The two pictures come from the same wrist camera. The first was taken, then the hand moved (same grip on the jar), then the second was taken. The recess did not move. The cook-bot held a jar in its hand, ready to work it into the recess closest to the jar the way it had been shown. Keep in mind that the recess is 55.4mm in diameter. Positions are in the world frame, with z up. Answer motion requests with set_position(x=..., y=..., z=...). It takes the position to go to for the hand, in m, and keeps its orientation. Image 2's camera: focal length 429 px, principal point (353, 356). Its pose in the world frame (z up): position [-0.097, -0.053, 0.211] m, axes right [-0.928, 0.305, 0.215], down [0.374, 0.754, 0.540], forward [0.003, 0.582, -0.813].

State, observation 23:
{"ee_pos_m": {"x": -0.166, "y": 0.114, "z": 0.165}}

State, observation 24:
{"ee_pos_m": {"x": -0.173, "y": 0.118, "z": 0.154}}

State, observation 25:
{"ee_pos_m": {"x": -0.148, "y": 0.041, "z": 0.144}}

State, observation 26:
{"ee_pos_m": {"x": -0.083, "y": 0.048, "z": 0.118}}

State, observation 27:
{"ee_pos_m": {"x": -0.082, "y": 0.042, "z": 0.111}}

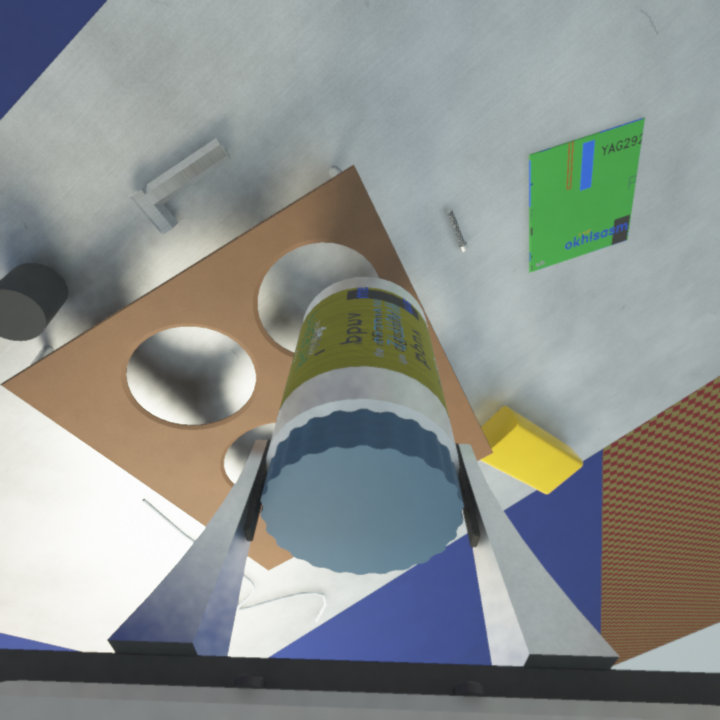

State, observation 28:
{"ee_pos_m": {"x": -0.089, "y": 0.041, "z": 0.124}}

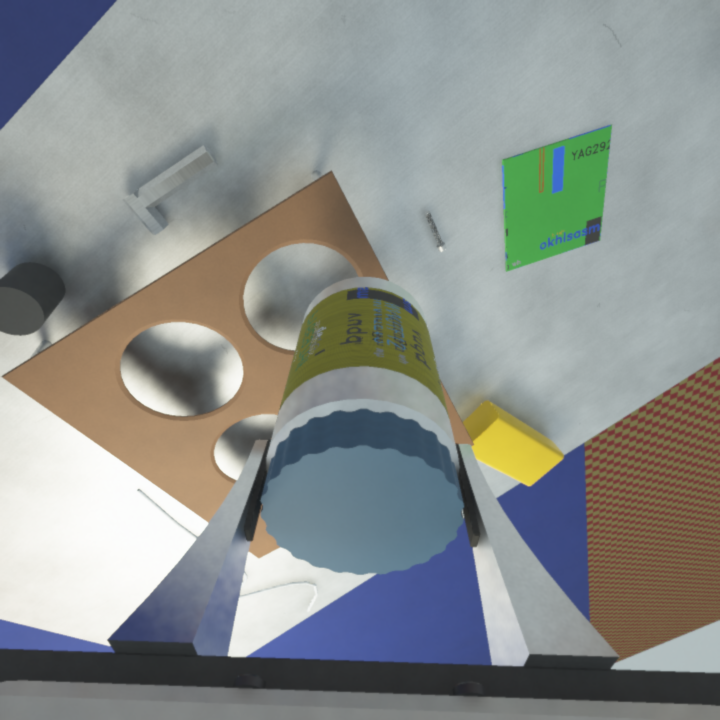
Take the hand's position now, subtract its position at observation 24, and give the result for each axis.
{"x": 0.084, "y": -0.077, "z": -0.030}
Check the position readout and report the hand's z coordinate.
0.124 m
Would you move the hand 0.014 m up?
set_position(x=-0.089, y=0.041, z=0.138)
